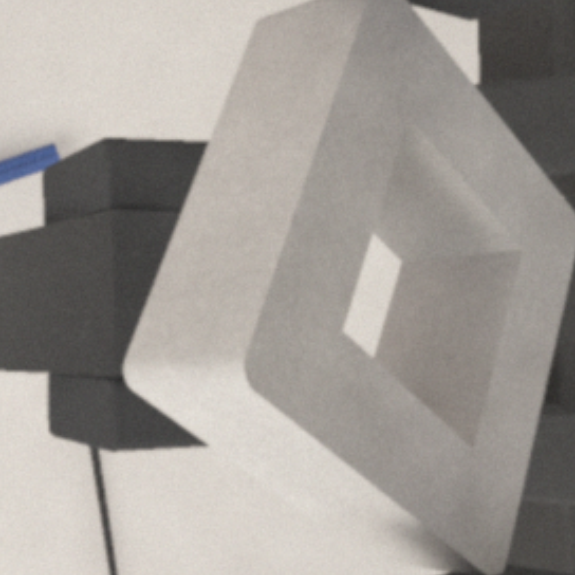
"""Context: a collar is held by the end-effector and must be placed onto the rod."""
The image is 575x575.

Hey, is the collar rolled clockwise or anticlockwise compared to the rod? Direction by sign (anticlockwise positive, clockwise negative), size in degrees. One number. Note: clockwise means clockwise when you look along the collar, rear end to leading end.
-31
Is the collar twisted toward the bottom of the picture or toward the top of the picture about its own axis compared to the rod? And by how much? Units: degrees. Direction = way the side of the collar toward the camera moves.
31 degrees up
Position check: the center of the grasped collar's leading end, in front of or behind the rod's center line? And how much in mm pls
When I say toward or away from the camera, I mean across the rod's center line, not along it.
3.4 mm in front
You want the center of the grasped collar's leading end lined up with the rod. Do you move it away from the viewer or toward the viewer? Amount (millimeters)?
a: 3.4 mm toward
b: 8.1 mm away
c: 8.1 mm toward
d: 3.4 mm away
d
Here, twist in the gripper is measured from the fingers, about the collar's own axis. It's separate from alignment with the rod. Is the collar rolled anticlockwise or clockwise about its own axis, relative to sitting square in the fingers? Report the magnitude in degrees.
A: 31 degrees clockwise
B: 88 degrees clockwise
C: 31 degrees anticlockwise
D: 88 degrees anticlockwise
A
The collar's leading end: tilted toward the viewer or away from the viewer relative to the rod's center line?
Toward
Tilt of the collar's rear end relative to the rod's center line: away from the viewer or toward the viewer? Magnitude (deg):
11 degrees away
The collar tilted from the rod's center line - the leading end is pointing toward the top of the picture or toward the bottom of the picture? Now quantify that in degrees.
1 degree down
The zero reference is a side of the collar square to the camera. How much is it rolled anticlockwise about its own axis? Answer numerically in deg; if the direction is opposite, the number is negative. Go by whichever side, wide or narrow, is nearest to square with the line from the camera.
-34
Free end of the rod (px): [183, 292]
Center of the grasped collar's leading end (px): [318, 296]
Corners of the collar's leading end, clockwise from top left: [258, 9], [463, 236], [374, 565], [114, 379]
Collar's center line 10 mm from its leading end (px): [404, 289]
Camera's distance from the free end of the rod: 13.7 cm
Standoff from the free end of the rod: 28.9 mm
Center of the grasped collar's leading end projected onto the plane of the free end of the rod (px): [162, 306]
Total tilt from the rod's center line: 11 degrees
